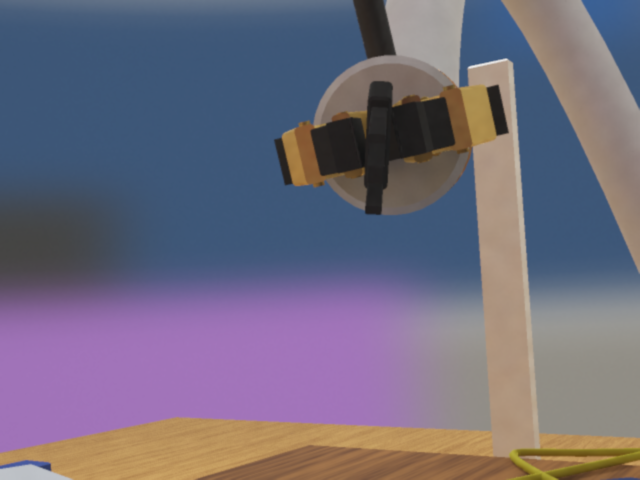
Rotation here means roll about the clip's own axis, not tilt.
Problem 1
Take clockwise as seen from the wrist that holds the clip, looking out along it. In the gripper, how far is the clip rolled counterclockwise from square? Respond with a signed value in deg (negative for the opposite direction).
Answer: +17
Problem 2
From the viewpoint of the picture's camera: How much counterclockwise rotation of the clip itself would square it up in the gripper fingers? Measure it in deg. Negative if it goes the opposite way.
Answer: +17
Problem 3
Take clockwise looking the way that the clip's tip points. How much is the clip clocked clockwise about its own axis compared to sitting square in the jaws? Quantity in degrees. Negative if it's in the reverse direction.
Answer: -17
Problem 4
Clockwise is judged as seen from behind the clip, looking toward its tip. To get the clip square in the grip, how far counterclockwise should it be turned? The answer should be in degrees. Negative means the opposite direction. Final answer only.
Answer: -17
